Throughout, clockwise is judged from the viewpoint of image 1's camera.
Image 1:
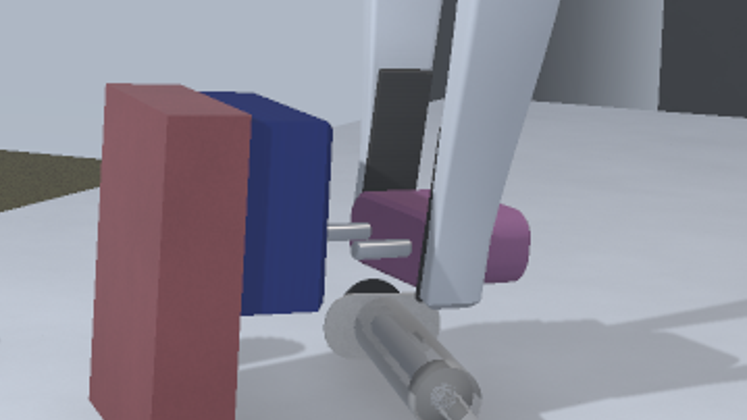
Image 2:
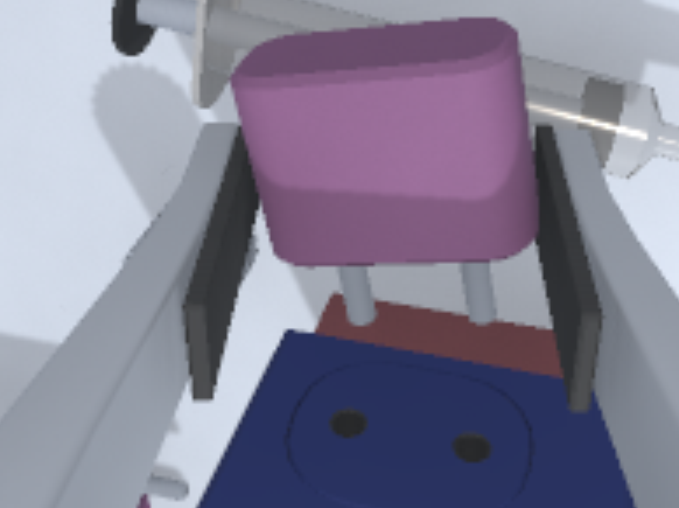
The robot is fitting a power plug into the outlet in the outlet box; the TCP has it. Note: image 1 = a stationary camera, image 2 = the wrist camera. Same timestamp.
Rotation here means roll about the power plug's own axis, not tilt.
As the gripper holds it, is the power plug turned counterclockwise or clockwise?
Counterclockwise
